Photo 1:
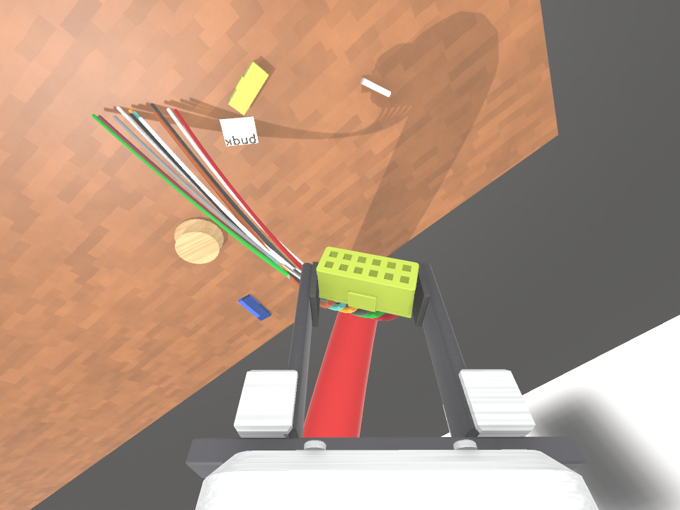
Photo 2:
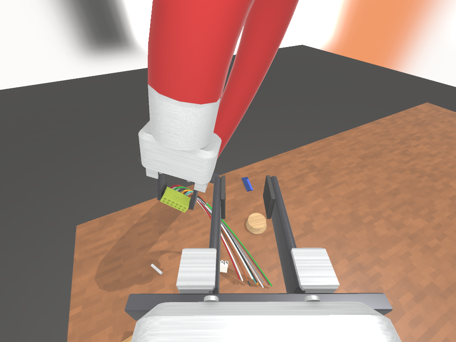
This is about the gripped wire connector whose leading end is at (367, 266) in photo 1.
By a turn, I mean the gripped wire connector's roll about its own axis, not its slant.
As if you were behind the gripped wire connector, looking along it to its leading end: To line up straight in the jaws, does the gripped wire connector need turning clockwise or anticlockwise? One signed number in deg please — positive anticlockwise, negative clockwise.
-17

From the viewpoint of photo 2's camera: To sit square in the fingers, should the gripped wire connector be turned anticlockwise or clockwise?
Anticlockwise

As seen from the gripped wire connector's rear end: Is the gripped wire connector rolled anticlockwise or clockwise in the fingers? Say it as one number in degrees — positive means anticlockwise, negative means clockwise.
17

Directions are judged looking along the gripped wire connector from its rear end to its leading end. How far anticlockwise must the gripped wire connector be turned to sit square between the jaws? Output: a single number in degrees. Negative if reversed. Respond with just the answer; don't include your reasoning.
-17
